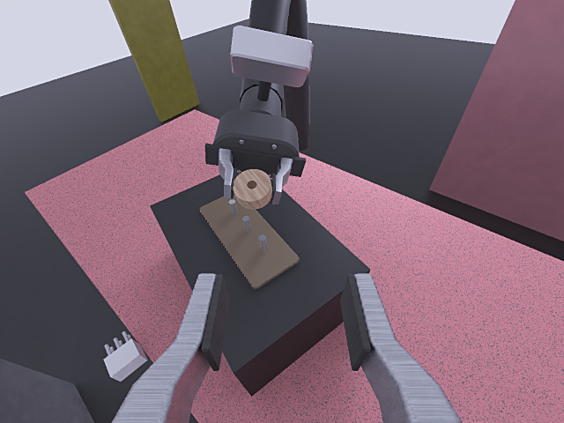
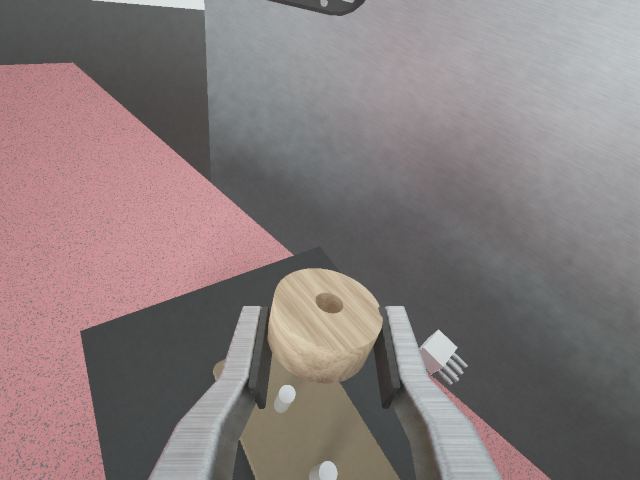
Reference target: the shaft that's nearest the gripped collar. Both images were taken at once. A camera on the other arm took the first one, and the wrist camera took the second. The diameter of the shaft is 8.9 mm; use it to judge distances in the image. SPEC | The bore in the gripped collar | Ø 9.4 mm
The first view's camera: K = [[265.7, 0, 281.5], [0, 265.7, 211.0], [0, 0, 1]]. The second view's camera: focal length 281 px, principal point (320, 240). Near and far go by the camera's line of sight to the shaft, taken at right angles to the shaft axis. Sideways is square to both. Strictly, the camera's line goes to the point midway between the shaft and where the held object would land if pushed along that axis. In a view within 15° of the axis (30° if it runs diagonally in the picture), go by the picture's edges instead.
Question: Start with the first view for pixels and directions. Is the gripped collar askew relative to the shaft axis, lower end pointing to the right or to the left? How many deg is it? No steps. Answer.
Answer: Right, 3 deg

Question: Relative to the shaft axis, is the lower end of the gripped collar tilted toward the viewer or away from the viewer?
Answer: Away

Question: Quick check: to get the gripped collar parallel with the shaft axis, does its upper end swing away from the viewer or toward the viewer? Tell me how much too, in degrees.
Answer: Away, 16 deg

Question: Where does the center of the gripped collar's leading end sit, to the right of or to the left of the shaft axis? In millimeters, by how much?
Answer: Right, 0.4 mm
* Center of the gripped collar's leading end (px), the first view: (254, 193)
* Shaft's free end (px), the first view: (262, 237)
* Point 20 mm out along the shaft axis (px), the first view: (260, 226)
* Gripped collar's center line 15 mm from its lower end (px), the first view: (252, 185)
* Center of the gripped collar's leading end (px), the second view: (318, 335)
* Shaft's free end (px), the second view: (287, 393)
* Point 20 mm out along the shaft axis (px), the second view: (293, 382)
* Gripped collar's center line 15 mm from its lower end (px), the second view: (328, 304)
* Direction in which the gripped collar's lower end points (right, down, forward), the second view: [-0.23, 0.84, 0.49]
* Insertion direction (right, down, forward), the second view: [-0.24, 0.67, 0.70]
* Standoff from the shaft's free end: 71.2 mm
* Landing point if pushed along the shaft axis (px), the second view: (286, 392)
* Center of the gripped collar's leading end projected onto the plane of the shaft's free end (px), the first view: (262, 237)
